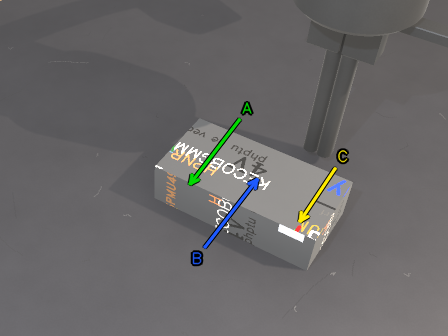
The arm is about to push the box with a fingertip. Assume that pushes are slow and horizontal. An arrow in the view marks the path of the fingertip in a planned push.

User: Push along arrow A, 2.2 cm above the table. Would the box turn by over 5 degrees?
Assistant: Yes.
